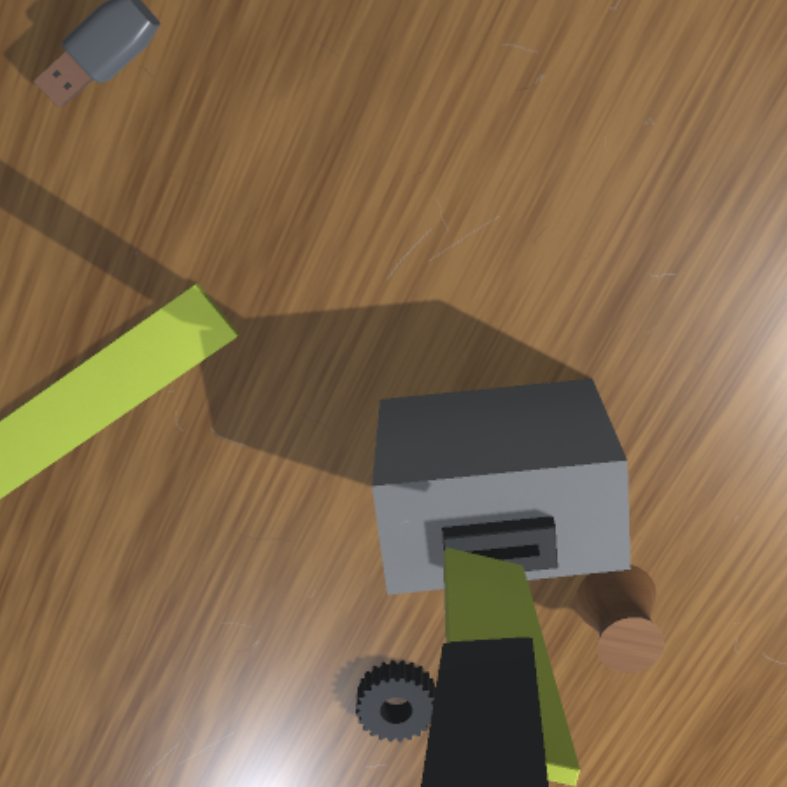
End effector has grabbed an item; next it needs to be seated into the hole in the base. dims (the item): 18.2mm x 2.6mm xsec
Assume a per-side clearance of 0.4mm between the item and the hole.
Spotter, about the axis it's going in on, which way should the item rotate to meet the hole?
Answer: Counterclockwise

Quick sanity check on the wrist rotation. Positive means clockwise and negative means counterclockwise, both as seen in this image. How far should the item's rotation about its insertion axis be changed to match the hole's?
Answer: -20°

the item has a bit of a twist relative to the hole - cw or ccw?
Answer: cw

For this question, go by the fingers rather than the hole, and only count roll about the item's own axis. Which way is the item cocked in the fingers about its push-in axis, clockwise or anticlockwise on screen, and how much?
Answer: clockwise, 20°

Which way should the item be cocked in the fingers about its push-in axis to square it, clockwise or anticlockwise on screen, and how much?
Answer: anticlockwise, 20°

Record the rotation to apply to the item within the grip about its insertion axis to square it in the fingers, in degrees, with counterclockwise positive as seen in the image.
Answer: +20°

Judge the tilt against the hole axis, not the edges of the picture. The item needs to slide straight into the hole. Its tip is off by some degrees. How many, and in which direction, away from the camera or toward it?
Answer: 14 degrees, away from the camera.

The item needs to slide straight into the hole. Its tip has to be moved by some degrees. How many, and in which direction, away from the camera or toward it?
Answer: 14 degrees, toward the camera.

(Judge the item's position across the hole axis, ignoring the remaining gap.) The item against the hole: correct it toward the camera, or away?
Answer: away

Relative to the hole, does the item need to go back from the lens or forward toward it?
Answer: Back from the lens, 9 mm.

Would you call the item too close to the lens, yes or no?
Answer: Yes

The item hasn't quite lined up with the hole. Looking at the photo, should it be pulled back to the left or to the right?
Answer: It should be pulled back to the right.

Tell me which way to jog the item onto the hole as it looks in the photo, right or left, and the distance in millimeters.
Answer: Right, 4 millimeters
